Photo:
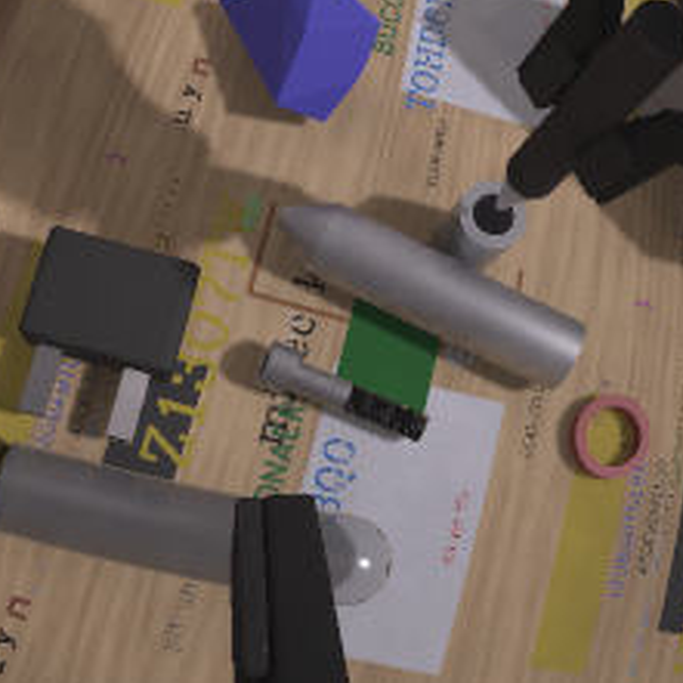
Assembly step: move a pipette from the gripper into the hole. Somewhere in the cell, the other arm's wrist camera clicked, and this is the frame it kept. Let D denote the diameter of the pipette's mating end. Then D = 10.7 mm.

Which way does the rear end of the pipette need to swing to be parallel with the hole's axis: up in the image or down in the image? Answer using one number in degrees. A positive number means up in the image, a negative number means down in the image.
0
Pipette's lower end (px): (499, 206)
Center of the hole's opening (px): (493, 214)
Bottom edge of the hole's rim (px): (496, 235)
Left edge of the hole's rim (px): (472, 214)
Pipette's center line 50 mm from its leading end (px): (581, 121)
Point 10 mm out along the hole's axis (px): (506, 200)
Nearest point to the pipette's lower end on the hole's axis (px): (503, 204)
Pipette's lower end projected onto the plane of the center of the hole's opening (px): (489, 216)
